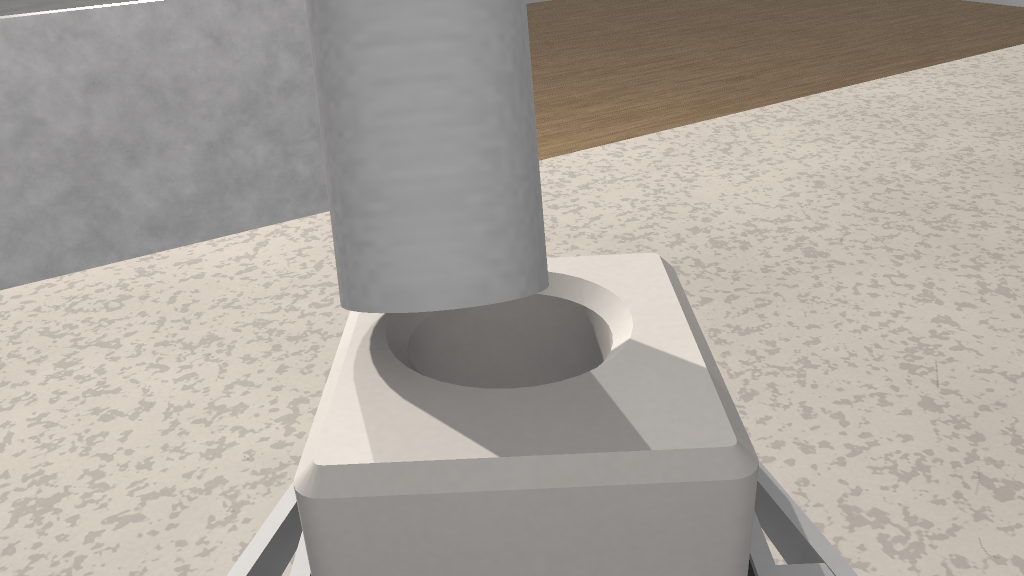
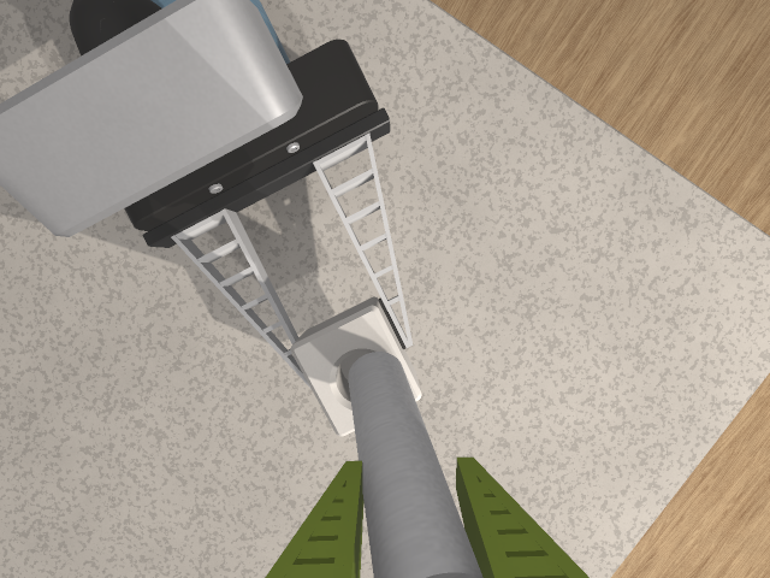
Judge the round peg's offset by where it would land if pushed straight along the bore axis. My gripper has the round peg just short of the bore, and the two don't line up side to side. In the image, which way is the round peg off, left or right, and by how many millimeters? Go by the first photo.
Left, 6.2 mm
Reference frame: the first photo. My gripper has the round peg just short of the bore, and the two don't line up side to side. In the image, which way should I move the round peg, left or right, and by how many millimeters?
Right, 6.2 mm
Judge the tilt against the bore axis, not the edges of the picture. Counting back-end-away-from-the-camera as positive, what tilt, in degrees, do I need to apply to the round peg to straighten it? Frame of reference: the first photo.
-18 degrees
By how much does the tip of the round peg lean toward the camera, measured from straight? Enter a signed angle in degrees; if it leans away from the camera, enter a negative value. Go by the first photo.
18°
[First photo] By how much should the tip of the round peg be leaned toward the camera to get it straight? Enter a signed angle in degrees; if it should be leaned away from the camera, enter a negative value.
-18°
